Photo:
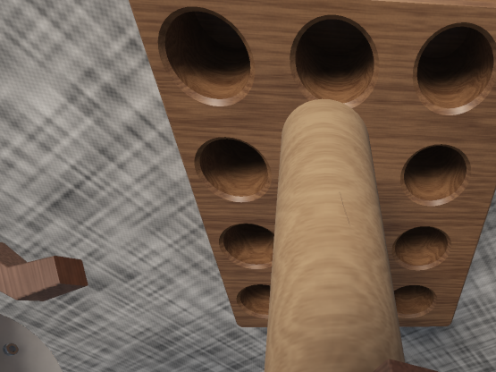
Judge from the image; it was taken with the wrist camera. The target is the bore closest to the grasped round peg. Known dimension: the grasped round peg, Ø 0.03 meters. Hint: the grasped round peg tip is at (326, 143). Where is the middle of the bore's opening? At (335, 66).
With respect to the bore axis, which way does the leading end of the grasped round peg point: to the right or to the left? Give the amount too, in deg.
3° left

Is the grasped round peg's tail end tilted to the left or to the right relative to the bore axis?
Right

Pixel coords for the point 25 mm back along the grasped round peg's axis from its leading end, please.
(327, 186)

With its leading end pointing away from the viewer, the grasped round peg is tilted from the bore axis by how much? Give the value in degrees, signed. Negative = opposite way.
+1

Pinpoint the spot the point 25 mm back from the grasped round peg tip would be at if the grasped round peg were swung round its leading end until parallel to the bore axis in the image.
(324, 188)

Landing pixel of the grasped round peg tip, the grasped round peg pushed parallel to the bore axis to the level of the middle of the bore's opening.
(328, 82)

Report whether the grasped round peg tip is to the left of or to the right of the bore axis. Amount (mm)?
2.5 mm left

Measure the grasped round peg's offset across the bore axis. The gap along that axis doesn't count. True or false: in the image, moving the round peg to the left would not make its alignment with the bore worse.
False

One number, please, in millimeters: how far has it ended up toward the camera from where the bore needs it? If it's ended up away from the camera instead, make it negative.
-6.1 mm

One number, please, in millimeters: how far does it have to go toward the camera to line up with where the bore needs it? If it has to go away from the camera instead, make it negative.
+6.1 mm

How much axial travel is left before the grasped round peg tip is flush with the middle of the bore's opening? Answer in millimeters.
45.2 mm
